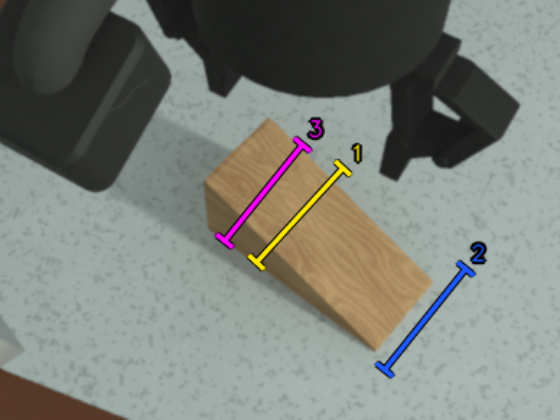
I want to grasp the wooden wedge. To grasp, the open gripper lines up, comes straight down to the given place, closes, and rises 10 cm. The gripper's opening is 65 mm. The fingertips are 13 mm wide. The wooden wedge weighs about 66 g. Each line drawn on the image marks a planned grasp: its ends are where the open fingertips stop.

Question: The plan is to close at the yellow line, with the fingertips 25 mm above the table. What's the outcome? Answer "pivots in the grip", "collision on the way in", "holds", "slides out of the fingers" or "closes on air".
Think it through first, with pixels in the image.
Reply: Open fingertips: (256, 262) and (342, 168)
Way in: clear.
The fingers overlap it by 7 mm from their tips.
Width at the pads: 45 mm
Once gripped, the pads press on it head-on.
Weight: about 66 g
Center of mass: (295, 223), 2 mm horizontally from the middle of where it's gripped
The pads can hold that.
Answer: holds
